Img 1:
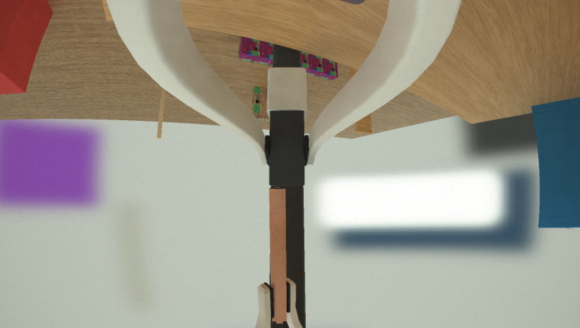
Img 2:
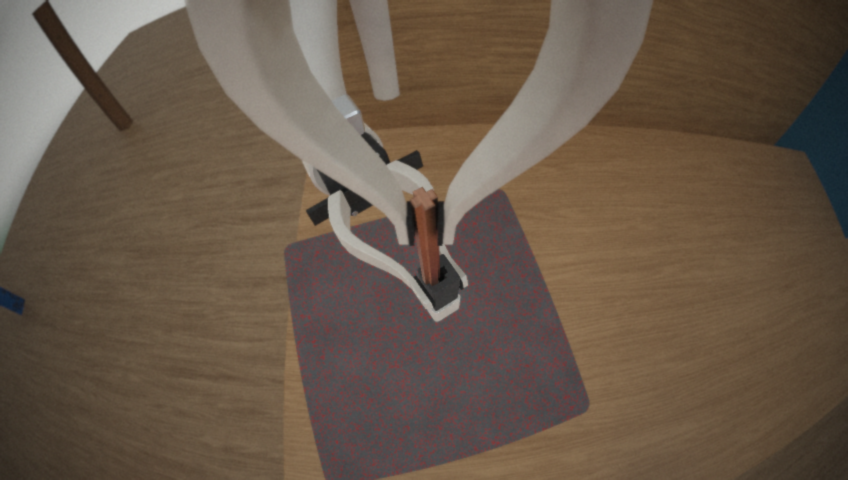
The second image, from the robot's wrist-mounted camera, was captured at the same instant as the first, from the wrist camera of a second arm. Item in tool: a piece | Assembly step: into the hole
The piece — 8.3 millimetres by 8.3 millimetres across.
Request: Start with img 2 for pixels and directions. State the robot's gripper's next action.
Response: Turn the piece 3° counterclockwise, as seen from its rear end. Shift the piece 4.0 mm right and 3.0 mm farther from the camera. Then slide it straight in.

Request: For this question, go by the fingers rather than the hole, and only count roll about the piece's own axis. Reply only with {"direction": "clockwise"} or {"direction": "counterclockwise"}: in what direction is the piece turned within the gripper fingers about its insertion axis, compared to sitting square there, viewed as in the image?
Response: {"direction": "counterclockwise"}

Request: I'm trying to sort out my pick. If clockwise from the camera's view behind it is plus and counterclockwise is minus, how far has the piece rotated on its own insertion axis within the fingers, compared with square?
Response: -29°
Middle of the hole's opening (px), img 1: (287, 185)
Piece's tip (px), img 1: (277, 187)
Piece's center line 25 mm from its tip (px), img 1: (277, 235)
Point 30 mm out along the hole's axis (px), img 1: (287, 243)
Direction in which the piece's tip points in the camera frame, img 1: [-0.01, -1.00, 0.07]
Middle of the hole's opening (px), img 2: (438, 273)
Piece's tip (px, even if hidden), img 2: (431, 278)
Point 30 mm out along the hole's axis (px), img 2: (437, 249)
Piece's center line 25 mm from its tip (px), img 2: (429, 260)
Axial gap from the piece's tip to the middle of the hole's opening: 1.1 mm
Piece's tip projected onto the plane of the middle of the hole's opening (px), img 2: (431, 279)
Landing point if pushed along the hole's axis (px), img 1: (277, 185)

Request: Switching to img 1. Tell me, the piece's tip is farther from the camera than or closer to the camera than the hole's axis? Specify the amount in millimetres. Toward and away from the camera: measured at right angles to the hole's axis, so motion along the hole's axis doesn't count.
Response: 1.0 mm farther
